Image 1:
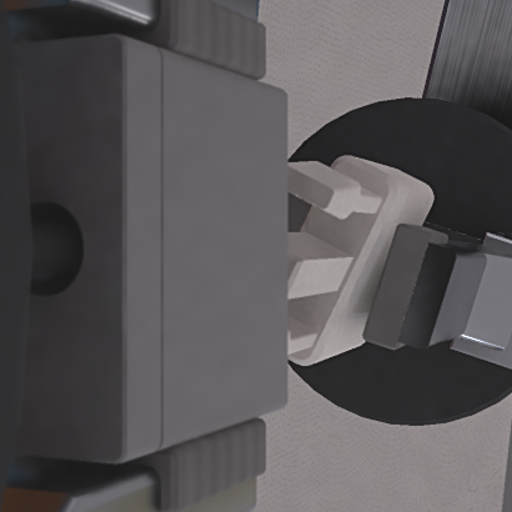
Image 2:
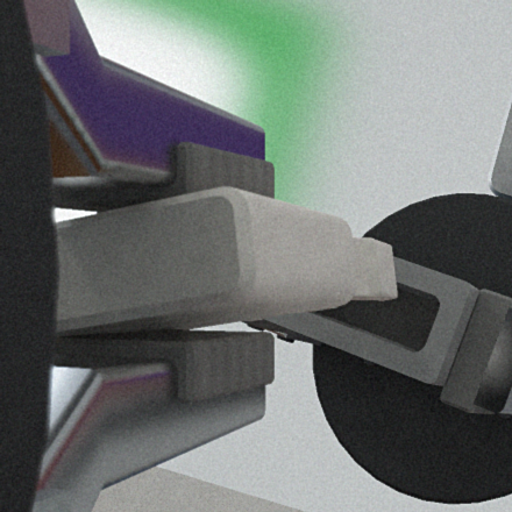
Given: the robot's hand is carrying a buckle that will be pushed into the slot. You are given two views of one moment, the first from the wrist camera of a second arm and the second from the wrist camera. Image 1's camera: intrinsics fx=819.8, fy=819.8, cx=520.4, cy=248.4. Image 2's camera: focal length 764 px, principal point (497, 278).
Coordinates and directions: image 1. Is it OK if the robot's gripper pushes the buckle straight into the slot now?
No. Tilt the buckle's tail end 8 deg toward the viewer, pivoting on its tip. Turn it 27 deg clockwise, as seen from its tail end. Shift the buckle 0.2 cm toward the top of the picture. Then slide it straight in.

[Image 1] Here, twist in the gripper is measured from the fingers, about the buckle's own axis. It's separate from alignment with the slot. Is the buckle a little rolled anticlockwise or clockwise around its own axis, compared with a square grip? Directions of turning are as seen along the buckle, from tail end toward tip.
anticlockwise
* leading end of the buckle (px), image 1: (265, 265)
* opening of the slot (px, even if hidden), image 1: (224, 248)
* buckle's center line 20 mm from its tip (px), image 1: (326, 261)
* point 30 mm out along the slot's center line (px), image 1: (351, 248)
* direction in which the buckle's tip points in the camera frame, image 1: [-0.14, 0.01, -0.99]
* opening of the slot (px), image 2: (352, 297)
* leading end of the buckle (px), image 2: (319, 283)
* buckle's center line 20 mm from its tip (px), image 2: (239, 276)
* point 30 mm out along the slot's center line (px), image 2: (249, 256)
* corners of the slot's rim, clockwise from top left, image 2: (288, 243), (443, 298), (421, 355), (267, 296)
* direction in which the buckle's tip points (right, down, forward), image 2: [0.27, 0.05, 0.96]
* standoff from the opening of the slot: 0.8 cm
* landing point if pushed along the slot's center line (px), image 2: (341, 292)
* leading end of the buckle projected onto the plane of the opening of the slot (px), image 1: (224, 266)
